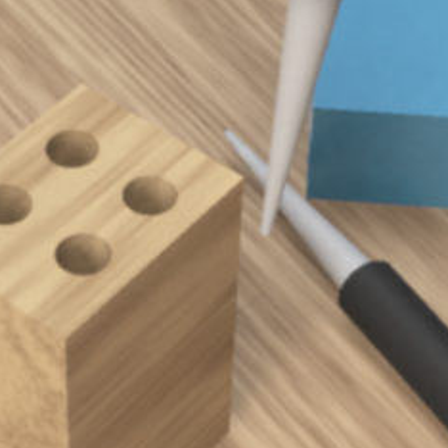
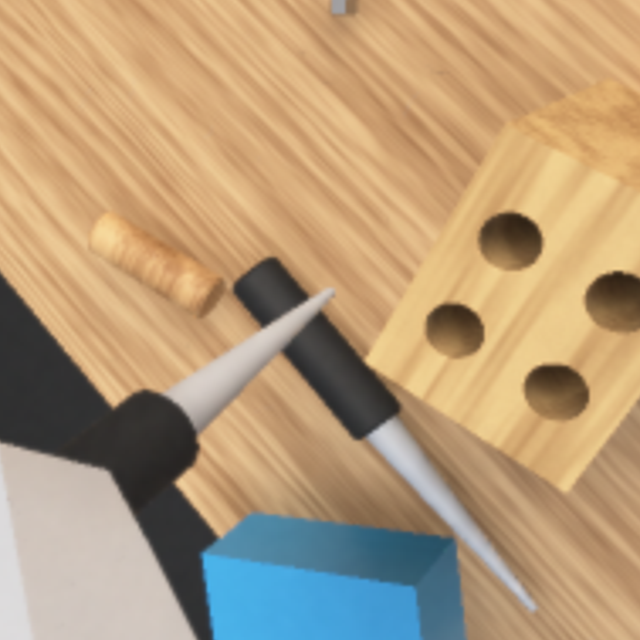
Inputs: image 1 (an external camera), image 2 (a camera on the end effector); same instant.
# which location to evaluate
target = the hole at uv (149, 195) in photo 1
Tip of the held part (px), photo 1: (265, 232)
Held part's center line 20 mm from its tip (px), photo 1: (285, 138)
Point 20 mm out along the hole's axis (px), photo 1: (151, 113)
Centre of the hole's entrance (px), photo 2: (454, 330)
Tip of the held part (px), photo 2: (330, 292)
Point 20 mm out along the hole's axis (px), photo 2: (412, 363)
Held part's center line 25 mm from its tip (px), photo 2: (258, 350)
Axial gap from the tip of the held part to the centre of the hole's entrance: 0.3 mm
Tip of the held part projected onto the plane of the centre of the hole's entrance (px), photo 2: (331, 291)
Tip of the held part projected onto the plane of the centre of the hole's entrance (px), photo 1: (265, 233)
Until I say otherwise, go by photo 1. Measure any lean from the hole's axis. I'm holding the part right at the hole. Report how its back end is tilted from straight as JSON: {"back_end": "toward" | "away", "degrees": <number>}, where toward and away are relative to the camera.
{"back_end": "away", "degrees": 9}
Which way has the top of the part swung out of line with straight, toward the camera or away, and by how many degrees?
Away from the camera, 9°
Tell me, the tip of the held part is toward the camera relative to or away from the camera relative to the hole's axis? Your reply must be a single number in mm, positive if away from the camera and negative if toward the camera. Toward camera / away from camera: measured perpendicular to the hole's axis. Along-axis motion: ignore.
-7.9
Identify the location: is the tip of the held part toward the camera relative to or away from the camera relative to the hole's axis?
Toward
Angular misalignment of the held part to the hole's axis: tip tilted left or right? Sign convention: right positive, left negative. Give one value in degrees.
-7
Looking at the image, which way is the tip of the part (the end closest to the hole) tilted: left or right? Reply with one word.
left
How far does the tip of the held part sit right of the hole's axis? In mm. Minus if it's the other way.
20.6
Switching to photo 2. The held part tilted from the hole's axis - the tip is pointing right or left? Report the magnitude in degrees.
4 deg right
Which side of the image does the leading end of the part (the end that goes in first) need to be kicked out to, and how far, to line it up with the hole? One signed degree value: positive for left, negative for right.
4°
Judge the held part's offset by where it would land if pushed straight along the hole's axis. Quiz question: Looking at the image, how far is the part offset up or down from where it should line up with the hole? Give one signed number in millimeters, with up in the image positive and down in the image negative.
+2.4 mm
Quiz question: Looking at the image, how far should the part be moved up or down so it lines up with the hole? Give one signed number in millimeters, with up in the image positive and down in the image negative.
-2.4 mm
